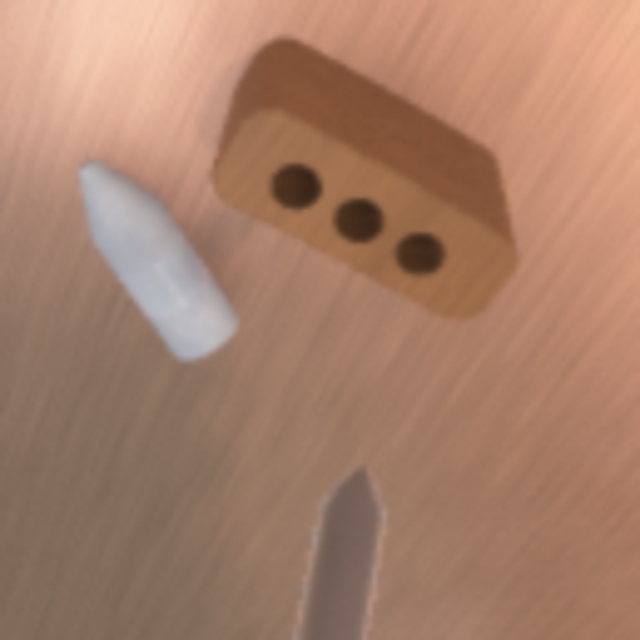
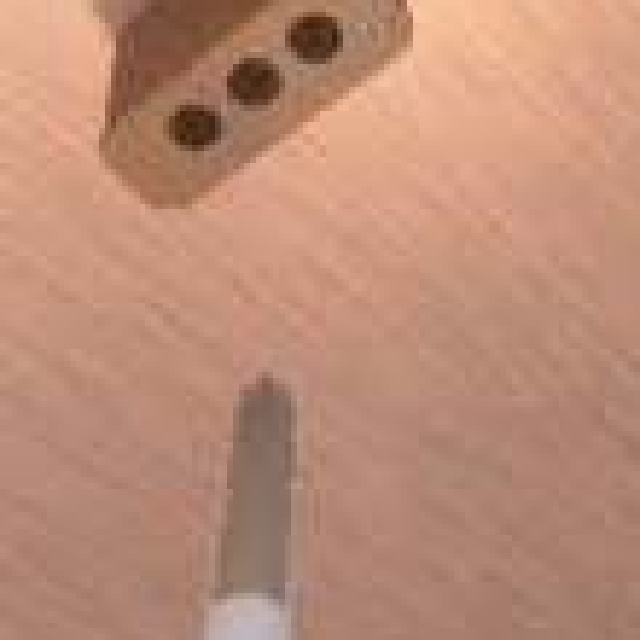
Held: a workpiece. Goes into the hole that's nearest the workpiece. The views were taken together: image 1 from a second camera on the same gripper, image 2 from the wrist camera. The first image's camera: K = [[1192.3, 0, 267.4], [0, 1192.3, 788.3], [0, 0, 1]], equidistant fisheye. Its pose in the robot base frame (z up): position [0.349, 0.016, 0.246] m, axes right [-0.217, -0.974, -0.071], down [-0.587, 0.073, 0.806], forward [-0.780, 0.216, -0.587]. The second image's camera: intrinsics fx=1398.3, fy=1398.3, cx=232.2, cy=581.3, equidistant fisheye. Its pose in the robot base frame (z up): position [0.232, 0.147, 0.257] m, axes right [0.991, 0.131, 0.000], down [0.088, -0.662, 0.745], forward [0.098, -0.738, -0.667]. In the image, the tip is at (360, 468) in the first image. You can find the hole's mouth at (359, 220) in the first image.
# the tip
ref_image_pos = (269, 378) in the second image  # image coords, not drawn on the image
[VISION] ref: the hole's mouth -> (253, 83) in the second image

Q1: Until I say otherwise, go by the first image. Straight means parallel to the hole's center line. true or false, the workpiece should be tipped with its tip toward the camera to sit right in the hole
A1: false
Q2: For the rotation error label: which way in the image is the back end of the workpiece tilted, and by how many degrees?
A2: Left, 6°
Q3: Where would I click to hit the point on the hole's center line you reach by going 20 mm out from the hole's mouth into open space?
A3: (357, 271)
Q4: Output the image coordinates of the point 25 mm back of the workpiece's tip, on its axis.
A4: (335, 612)
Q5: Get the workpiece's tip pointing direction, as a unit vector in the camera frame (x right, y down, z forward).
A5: [0.17, -0.85, 0.49]
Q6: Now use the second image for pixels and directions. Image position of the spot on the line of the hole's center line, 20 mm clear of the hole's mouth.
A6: (255, 141)
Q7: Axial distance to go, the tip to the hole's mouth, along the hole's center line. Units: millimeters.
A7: 77.0 mm
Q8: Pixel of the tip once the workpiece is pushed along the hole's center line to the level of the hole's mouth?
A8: (259, 91)
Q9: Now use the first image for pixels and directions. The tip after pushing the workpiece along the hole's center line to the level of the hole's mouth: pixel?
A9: (365, 213)
